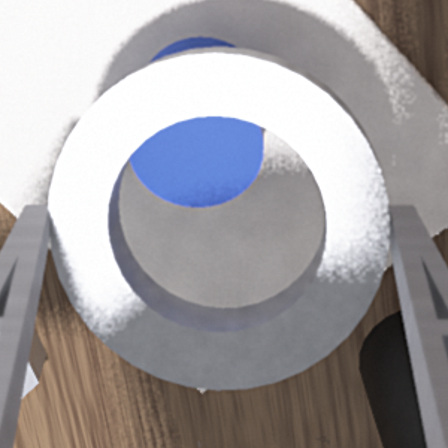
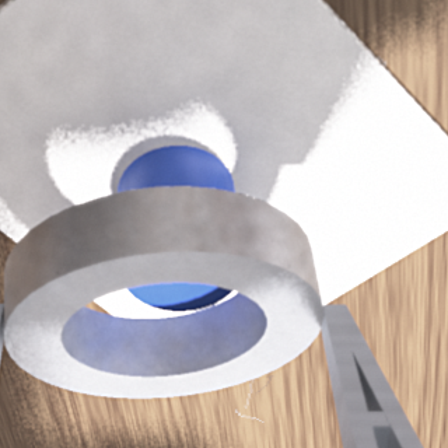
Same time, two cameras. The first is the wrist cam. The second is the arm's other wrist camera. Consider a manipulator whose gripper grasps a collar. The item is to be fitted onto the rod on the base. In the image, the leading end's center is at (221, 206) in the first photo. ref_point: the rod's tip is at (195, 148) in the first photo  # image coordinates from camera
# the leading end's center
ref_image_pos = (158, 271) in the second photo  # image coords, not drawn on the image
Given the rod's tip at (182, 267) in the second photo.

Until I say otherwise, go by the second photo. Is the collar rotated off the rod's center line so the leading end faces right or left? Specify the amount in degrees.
left, 1°
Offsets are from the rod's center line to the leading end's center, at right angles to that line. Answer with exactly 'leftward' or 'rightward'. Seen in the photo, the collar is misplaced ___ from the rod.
leftward
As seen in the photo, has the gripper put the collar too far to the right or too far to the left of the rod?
It has put it too far to the left.
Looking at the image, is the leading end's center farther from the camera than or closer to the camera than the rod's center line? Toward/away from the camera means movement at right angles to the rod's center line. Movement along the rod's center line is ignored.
closer
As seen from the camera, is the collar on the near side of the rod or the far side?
near
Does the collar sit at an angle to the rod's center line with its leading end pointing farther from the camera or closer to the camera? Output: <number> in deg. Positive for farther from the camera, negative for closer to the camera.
-17
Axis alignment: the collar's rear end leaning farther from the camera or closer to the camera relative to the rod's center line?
farther
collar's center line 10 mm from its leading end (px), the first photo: (216, 223)
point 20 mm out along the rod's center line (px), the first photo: (186, 218)
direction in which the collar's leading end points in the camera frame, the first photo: [0.12, -0.10, 0.99]
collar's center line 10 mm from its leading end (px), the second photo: (163, 331)
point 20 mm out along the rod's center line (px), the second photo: (190, 360)
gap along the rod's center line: 7.0 mm
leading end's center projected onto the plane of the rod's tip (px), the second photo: (156, 241)
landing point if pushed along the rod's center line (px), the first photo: (223, 182)
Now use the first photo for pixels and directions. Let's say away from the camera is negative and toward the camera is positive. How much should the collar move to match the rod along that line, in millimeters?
+5.3 mm
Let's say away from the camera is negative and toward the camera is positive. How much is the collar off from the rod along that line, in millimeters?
-5.3 mm
